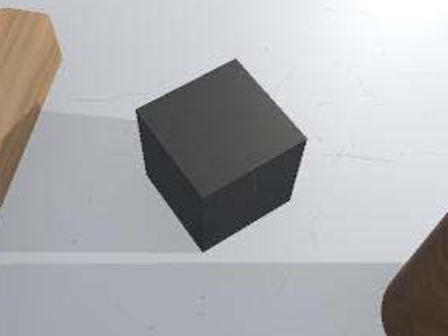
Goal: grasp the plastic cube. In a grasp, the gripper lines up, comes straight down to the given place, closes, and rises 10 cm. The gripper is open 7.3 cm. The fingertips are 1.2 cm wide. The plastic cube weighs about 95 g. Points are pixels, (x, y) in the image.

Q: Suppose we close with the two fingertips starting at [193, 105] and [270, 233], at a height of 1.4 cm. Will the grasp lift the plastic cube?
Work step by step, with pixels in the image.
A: Way in: clear.
The fingers overlap it by 3.3 cm from their tips.
Width at the pads: 4.8 cm
Once gripped, the pads press on it about 5° from head-on.
Weight: about 95 g
Center of mass: [218, 158], 0.6 cm horizontally from the middle of where it's gripped
The pads can hold that.
Answer: Yes.
